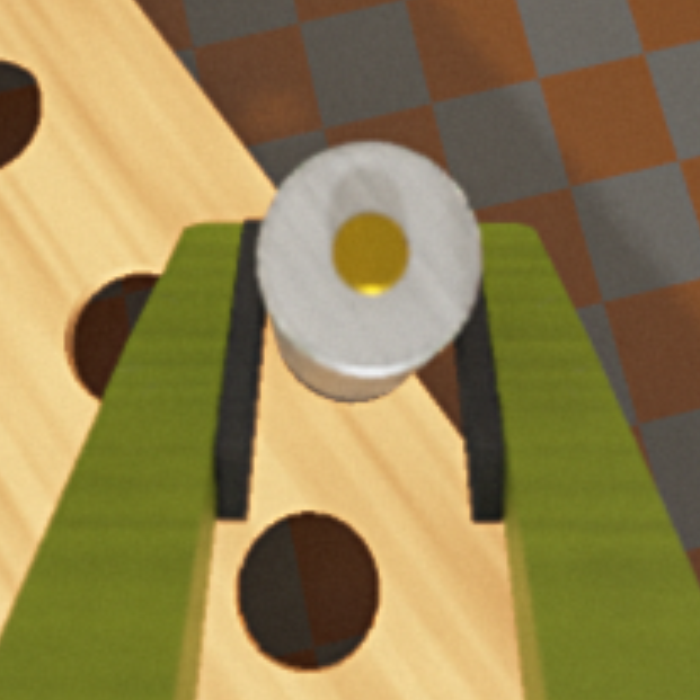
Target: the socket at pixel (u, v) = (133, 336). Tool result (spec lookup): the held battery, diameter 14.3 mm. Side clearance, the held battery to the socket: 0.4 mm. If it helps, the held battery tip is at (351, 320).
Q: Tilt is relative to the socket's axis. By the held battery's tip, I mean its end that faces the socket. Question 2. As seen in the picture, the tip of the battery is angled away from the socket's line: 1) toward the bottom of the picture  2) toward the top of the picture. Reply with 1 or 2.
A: 2
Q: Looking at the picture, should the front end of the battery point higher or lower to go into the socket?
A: lower
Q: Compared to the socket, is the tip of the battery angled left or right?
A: Left.
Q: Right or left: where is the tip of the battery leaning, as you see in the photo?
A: left
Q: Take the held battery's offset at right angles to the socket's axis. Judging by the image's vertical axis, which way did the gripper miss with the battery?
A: Down
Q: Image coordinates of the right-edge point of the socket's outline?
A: (201, 335)
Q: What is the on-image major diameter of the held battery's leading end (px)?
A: 164 px
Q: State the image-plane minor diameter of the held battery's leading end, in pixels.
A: 155 px
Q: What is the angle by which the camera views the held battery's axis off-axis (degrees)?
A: 5°
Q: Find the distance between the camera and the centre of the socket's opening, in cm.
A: 19.3 cm
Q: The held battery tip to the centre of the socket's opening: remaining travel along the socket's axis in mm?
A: Hard to tell when looking along the axis: about 24 to 44 mm. A look from the side would settle it.
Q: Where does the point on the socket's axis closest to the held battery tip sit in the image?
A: (89, 298)
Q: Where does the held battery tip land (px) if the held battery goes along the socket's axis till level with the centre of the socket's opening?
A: (352, 354)
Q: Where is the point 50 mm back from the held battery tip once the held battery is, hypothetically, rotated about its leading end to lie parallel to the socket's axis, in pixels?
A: (347, 228)
